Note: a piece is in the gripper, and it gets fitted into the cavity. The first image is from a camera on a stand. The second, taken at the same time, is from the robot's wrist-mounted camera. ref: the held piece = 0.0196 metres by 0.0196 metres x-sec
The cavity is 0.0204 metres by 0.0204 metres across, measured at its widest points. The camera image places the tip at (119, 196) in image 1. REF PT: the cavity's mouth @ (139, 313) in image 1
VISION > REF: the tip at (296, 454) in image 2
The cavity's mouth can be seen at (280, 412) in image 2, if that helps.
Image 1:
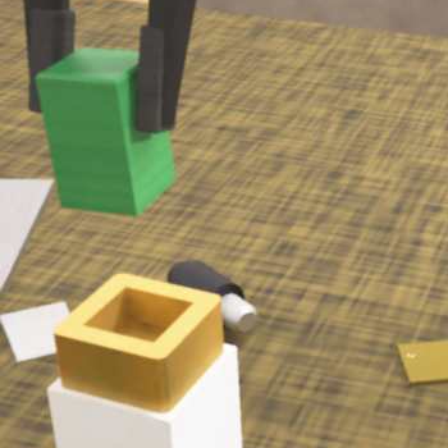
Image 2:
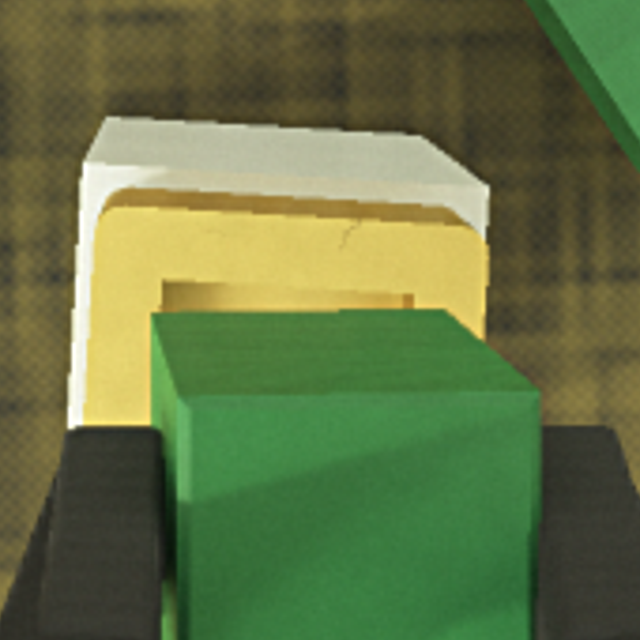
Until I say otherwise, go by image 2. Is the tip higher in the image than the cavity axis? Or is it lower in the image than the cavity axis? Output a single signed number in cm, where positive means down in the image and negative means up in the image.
-0.36
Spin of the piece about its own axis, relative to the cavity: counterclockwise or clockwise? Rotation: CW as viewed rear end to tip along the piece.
counterclockwise
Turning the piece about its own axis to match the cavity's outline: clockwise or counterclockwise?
clockwise
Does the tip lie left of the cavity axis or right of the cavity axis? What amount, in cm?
left, 0.03 cm
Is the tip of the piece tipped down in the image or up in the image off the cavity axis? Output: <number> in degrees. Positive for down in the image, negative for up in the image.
0
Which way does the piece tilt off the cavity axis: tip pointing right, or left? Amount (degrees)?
left, 4°
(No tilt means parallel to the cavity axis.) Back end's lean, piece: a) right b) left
a
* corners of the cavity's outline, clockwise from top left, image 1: (82, 325), (125, 286), (194, 302), (153, 343)
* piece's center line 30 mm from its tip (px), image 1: (99, 74)
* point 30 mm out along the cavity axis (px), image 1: (128, 209)
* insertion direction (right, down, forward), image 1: [-0.04, 0.85, 0.52]
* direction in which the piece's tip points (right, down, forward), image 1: [0.02, 0.86, 0.51]
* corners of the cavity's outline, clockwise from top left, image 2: (162, 279), (414, 294), (398, 543), (147, 529)
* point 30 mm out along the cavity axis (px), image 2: (297, 491)
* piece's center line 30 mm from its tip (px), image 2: (354, 565)
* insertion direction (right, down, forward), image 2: [-0.02, -0.06, 1.00]
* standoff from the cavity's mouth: 3.53 cm
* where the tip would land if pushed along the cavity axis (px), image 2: (277, 367)
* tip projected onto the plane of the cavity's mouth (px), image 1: (133, 321)
